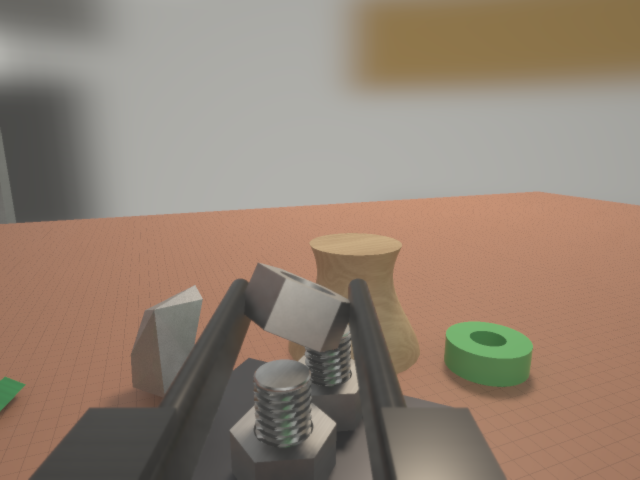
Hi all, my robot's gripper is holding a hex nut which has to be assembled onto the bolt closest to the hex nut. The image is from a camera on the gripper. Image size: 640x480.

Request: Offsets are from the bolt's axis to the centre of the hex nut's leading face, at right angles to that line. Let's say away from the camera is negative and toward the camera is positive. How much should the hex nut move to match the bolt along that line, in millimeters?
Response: +6 mm
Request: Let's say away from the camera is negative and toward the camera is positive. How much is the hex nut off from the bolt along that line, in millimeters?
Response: -6 mm
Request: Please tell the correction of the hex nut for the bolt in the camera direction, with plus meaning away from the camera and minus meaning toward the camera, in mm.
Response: -6 mm
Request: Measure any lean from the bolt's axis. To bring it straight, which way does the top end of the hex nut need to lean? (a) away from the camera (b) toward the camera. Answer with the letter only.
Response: b
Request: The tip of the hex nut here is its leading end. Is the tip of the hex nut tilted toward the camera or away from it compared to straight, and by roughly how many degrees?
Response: Toward the camera, 13.2°
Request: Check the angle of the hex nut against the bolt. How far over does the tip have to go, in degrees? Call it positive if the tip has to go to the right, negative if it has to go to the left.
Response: +24.6°
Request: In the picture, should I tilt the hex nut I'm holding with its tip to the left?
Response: No
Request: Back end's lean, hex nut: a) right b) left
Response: a
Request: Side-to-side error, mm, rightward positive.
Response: 3 mm
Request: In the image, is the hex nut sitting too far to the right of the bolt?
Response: Yes
